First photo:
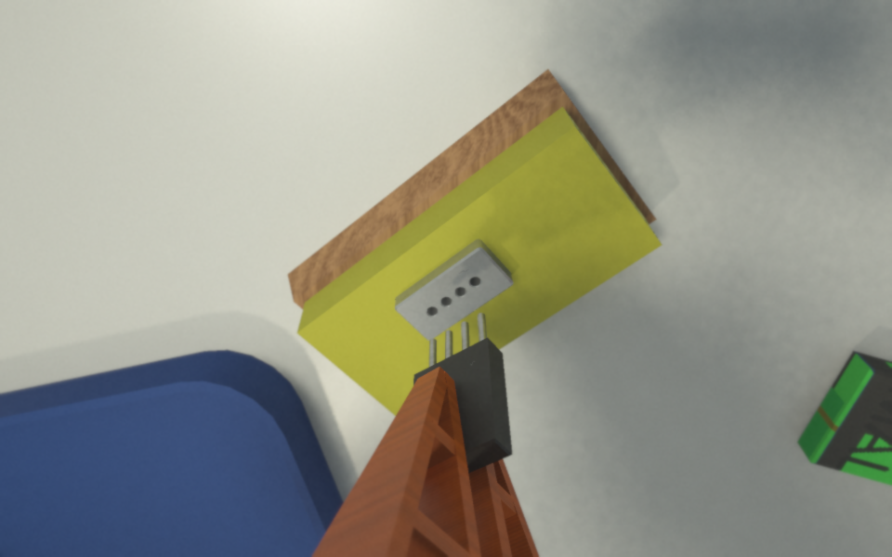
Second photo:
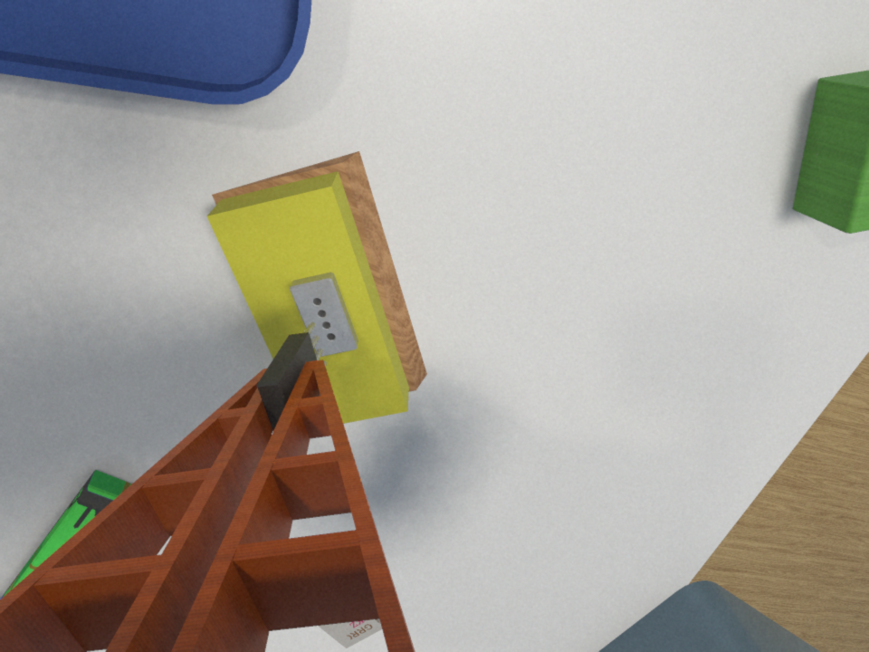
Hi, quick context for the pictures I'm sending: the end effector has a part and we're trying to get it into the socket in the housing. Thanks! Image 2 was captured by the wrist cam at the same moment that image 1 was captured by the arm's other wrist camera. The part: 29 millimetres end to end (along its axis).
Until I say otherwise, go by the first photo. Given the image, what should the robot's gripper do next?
Swing the part's rear end 2 degrees to the right and 7 degrees nearer to the camera, pivoting on its tip. Turn it 3 degrees anticlockwise, as seen from its rear end. Then guide it straight in.
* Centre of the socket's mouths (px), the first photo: (453, 297)
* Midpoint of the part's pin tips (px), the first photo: (456, 328)
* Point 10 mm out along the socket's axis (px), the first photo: (456, 328)
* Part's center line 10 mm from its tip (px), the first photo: (457, 370)
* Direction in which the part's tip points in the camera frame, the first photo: [0.01, -0.62, 0.78]
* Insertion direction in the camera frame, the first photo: [-0.03, -0.53, 0.85]
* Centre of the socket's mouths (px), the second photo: (324, 319)
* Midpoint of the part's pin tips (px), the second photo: (318, 344)
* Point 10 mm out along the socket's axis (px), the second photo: (317, 342)
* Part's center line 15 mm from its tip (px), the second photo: (299, 378)
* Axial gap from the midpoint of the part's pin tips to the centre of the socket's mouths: 11 mm
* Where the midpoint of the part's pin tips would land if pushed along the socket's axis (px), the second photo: (325, 320)
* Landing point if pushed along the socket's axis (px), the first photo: (454, 295)

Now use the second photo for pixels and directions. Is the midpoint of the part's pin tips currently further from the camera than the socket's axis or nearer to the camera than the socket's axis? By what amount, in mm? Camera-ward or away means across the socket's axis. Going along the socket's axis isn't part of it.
0 mm
